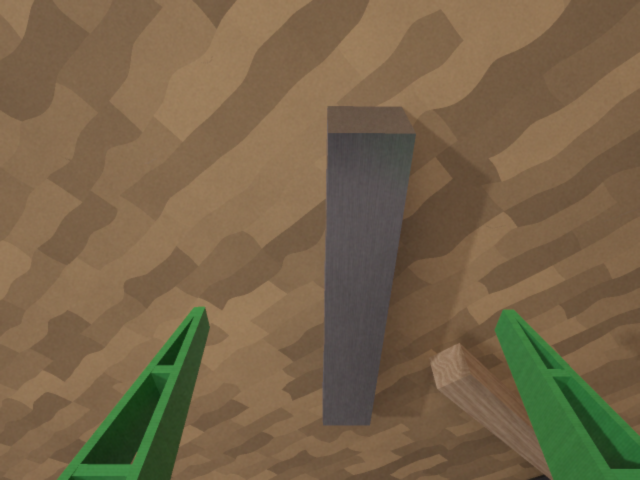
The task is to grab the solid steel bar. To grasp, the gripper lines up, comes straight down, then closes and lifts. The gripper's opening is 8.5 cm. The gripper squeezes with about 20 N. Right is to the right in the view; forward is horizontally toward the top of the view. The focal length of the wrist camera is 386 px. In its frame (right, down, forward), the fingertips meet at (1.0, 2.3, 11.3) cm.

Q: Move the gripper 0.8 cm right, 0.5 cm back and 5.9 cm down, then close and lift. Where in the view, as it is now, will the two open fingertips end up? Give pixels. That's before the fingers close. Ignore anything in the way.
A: (261, 220) and (462, 222)

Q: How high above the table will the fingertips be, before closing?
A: 1.7 cm

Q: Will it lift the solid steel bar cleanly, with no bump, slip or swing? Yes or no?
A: No

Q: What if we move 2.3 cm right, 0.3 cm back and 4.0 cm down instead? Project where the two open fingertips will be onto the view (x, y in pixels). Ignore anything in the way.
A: (293, 243) and (517, 245)

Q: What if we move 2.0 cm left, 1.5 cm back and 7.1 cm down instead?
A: (206, 223) and (389, 225)

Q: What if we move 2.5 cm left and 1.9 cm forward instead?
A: (99, 265) and (422, 268)
